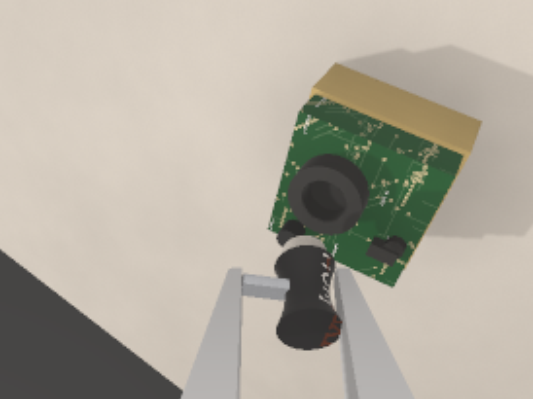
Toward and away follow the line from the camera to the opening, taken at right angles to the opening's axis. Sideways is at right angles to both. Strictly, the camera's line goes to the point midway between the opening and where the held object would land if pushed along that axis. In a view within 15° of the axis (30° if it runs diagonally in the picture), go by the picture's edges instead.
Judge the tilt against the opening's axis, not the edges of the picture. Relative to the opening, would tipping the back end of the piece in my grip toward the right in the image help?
No
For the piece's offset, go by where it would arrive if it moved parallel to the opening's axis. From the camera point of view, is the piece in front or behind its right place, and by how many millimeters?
Behind, 10.8 mm
